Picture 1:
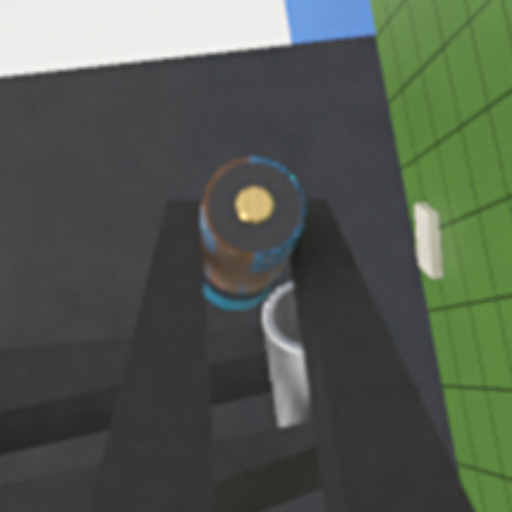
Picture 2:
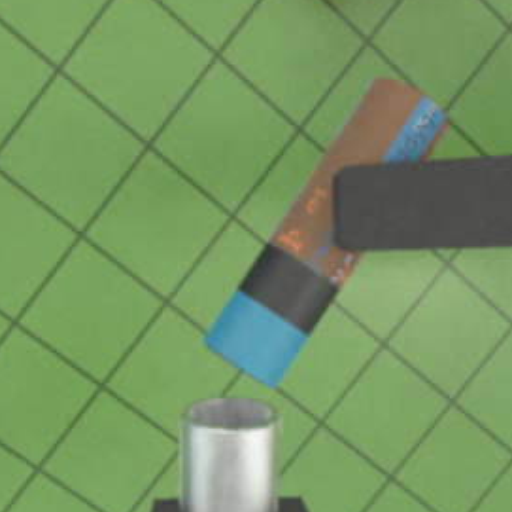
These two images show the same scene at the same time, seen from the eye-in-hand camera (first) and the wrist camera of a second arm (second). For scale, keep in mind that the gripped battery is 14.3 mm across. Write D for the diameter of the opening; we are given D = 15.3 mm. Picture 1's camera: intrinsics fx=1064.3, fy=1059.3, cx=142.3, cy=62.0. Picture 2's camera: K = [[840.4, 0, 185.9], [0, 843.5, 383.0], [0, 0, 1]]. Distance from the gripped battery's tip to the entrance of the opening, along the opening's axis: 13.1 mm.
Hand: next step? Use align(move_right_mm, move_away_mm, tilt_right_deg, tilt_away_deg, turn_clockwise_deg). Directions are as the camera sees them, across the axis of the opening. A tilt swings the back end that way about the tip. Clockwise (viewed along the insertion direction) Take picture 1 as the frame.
align(13.1, -0.5, -6, 34, 0)
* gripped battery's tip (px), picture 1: [235, 270]
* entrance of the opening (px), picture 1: [312, 313]
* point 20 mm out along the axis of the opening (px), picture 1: [304, 237]
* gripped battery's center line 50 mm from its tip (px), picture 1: [254, 206]
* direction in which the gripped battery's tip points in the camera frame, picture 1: [0.03, 0.36, 0.93]
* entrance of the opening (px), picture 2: [229, 412]
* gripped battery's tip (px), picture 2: [237, 365]
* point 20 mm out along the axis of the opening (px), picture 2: [231, 306]
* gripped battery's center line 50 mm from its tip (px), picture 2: [411, 102]
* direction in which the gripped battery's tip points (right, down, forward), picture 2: [-0.54, 0.83, 0.12]
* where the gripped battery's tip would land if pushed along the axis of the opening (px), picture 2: [236, 439]
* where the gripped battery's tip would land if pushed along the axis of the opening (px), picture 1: [243, 319]
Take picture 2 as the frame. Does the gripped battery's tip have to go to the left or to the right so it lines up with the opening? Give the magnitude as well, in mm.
left, 1.3 mm
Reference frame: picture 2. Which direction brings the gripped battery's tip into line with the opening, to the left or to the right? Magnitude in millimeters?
left, 1.3 mm
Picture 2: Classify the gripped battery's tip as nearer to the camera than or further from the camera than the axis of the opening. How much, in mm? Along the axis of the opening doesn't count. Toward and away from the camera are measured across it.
nearer, 13.0 mm
